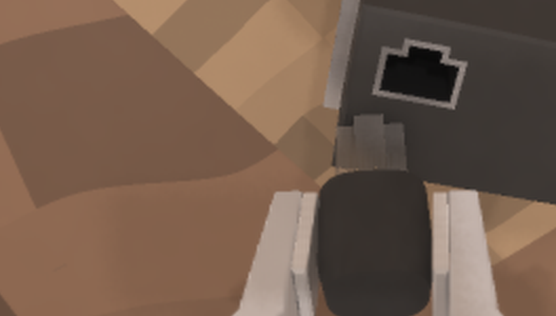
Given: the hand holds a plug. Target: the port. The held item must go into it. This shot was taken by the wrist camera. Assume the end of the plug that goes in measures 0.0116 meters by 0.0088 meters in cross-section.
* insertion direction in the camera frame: [-0.01, -0.64, 0.77]

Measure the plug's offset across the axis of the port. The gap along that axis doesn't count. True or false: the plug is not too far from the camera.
False

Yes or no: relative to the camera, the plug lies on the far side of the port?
Yes
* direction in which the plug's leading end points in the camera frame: [-0.08, -0.71, 0.70]
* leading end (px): [370, 138]
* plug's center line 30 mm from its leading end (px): [376, 266]

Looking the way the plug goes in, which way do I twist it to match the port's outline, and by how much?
Clockwise, 12.7°
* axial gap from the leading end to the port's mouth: 1 mm

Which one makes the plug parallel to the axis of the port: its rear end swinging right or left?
left

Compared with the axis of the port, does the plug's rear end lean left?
no
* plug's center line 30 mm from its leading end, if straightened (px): [361, 252]
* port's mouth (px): [419, 78]
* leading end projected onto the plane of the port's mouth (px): [370, 136]

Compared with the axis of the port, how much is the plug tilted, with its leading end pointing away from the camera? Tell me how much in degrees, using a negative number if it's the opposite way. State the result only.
-5.8
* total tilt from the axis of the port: 7.2 degrees
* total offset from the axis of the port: 14 mm
